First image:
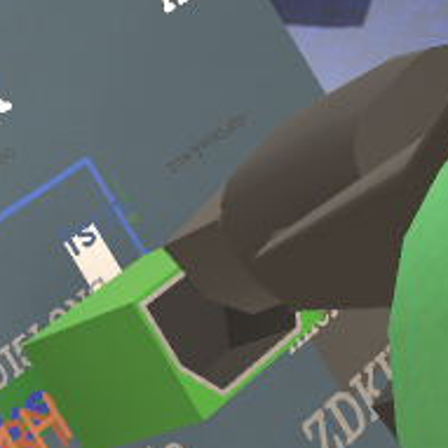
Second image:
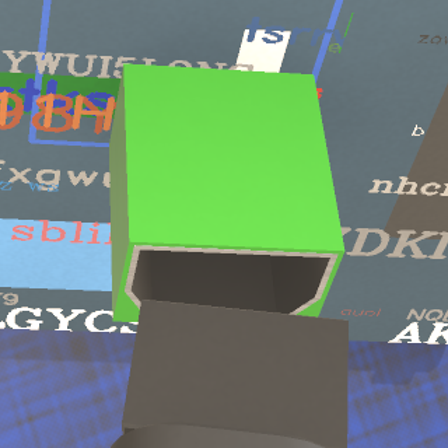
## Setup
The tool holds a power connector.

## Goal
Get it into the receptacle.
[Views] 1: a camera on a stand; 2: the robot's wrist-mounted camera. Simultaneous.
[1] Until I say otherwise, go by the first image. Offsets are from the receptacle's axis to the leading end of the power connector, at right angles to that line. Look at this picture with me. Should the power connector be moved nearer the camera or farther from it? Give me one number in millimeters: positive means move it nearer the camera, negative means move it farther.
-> -2.2 mm

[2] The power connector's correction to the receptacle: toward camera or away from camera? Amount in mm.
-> Away from camera, 2.2 mm.

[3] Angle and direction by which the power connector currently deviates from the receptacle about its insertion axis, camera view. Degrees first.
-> 8.8° counterclockwise

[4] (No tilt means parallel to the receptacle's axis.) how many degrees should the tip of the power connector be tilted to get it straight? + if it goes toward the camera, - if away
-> +10.8°

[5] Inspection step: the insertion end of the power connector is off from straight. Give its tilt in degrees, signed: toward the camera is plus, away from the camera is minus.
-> -10.8°

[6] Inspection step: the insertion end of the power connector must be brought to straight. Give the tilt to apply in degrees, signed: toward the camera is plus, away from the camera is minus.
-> 10.8°

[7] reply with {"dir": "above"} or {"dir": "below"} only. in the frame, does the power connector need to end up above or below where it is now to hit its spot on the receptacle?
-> {"dir": "below"}
